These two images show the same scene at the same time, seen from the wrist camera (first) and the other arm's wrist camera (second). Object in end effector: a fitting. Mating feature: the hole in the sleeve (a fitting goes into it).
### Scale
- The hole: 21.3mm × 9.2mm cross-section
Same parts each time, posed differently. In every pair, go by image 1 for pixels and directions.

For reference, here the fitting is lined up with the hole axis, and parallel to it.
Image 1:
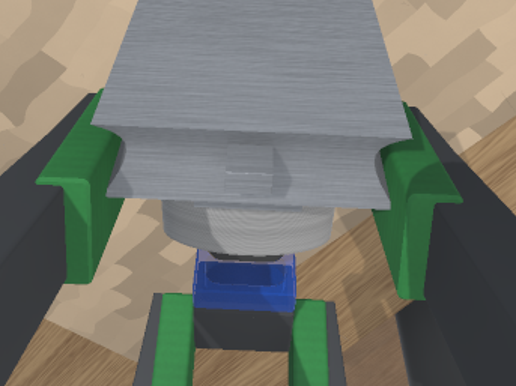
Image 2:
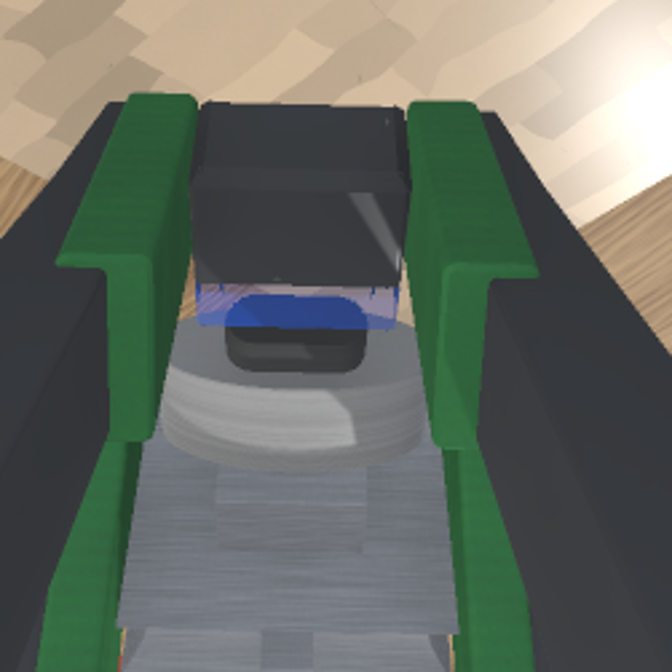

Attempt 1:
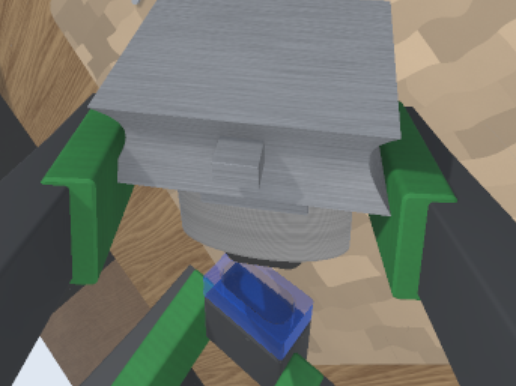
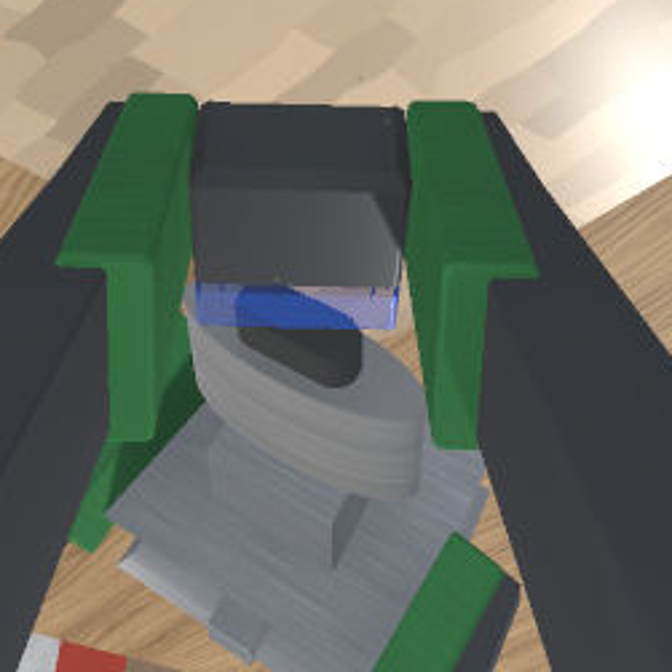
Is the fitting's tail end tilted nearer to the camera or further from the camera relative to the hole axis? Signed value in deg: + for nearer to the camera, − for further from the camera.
-1

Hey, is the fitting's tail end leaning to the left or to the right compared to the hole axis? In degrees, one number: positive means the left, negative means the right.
3

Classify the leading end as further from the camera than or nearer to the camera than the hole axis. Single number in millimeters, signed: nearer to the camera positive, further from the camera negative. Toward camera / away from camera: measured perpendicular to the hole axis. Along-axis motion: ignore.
-2.2

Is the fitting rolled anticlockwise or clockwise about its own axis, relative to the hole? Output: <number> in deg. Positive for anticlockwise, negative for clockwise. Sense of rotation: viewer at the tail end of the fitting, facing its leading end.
29

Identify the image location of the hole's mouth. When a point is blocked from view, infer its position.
[257, 288]

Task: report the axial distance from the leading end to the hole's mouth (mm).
11.6

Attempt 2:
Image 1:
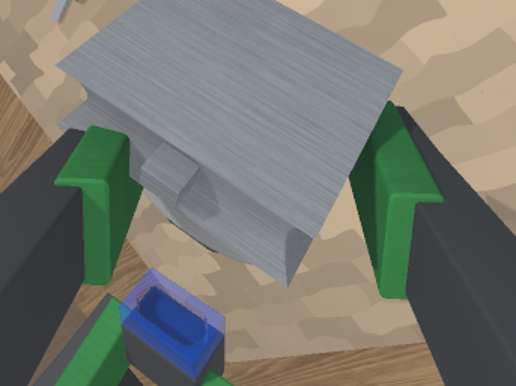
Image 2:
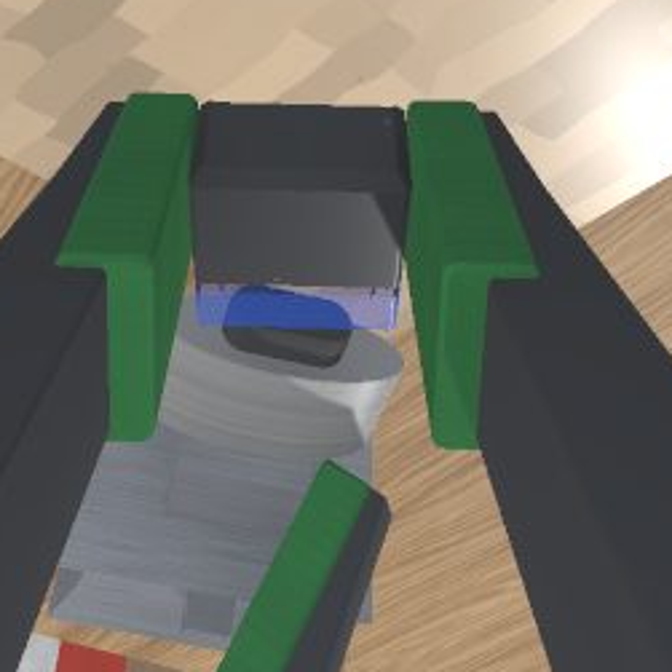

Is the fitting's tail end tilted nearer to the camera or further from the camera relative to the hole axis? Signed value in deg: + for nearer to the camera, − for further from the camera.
11

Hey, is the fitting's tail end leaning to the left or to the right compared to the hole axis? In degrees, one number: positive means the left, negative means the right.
-8

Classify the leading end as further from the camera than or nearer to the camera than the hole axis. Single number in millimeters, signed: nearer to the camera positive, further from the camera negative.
-8.3

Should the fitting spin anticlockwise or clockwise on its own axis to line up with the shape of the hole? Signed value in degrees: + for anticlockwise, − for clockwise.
-3

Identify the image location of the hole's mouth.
[171, 311]

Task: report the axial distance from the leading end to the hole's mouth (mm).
23.5

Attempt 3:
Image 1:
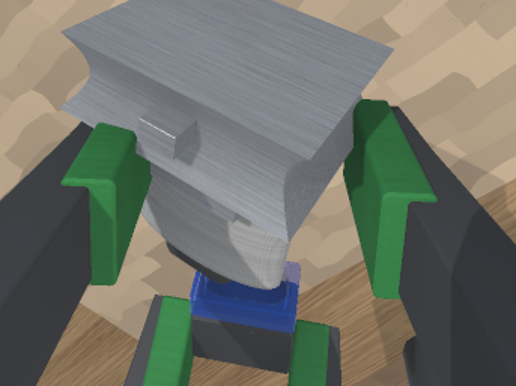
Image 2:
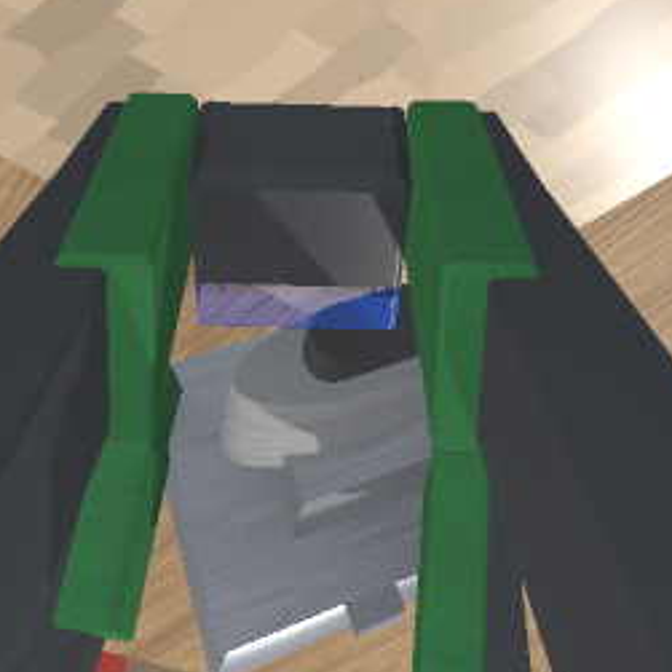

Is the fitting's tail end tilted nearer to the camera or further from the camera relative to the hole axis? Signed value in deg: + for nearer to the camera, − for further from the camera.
-6

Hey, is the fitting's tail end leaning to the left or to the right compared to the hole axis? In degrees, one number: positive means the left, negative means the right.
-7

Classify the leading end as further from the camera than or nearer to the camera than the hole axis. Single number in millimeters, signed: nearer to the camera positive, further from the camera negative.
-1.7

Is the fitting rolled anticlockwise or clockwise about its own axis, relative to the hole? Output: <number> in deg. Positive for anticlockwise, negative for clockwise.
-22

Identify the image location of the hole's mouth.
[246, 279]

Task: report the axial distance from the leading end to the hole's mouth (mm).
7.0

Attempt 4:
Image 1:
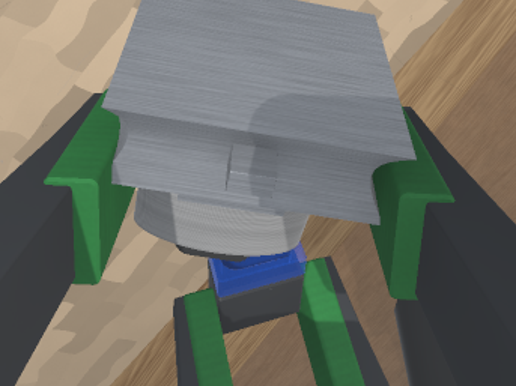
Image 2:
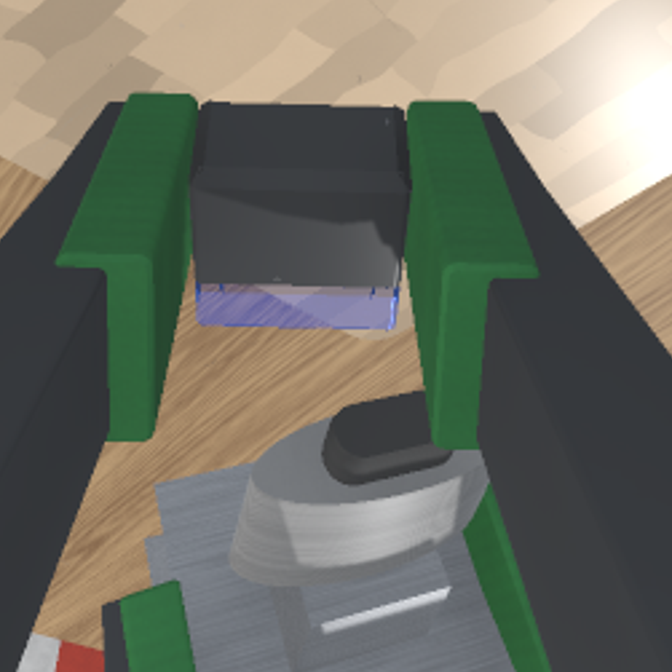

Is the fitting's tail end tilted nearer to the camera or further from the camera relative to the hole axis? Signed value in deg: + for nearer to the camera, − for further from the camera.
0

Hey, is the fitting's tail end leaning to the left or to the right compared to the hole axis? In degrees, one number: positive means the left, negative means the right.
-9

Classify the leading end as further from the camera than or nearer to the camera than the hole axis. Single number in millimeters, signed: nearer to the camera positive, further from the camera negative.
12.1

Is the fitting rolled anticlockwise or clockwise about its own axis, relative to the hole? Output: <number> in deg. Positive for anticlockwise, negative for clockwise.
-19

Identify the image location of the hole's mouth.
[256, 248]

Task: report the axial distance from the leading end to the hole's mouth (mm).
19.2
